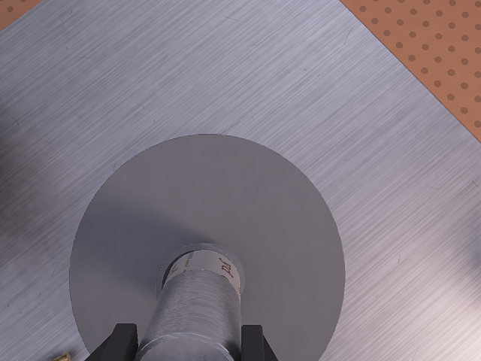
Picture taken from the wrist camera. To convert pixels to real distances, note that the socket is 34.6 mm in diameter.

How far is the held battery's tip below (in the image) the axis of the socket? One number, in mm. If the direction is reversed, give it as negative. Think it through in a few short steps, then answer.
Tip at (203, 284), socket at (197, 287)
Gap along the axis ≈ 8.3 mm
Pushed straight in, it lands at (206, 282)
Its miss has a component of 5.1 px up in the image
Scale that way ≈ 2.19 px/mm
Offset = 5.1 / 2.19 = 2.3 mm
Final answer: -2.3
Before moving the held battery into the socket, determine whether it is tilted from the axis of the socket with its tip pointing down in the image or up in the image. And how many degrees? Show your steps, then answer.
Tip at (203, 284)
30 mm back along its center line: (196, 322)
If it were straight, that would be at (191, 293)
The difference has a component of 30.4 px down in the image
At about 2.81 px/mm, that's 30.4 / 2.81 = 10.8 mm
Its rear end leans asin(10.8 / 30) = 21° that way, so its tip points up in the image
Final answer: 21° up
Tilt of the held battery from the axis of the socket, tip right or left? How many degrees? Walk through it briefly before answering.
Tip at (203, 284)
30 mm back along its center line: (196, 322)
If it were straight, that would be at (191, 293)
The difference has a component of 5.1 px right
At about 2.66 px/mm, that's 5.1 / 2.66 = 1.9 mm
Its rear end leans asin(1.9 / 30) = 4° that way, so its tip points left
Final answer: 4° left
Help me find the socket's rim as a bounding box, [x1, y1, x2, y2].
[161, 250, 234, 325]
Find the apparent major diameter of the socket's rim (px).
76
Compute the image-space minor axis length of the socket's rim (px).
72
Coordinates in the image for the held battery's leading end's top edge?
(203, 249)
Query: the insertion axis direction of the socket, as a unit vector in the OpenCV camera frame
[0.06, 0.17, 0.98]
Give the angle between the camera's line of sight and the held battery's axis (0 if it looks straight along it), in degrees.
28
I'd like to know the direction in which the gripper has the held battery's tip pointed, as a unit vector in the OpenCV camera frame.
[0.00, -0.20, 0.98]
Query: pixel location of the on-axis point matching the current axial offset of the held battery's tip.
(194, 289)
